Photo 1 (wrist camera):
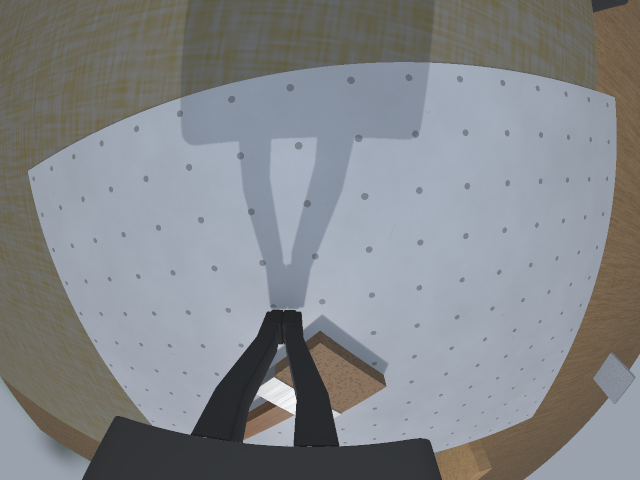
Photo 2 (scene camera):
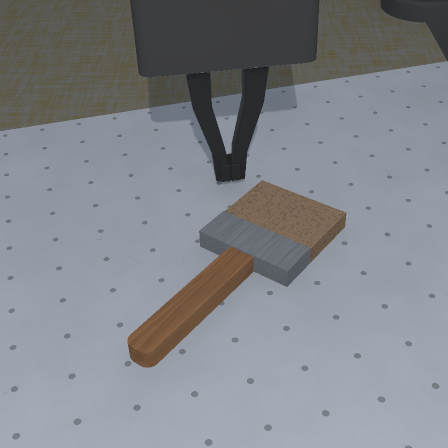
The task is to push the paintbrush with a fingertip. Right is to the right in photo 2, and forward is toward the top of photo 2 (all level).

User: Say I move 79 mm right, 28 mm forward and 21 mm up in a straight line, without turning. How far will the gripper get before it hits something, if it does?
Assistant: All the way
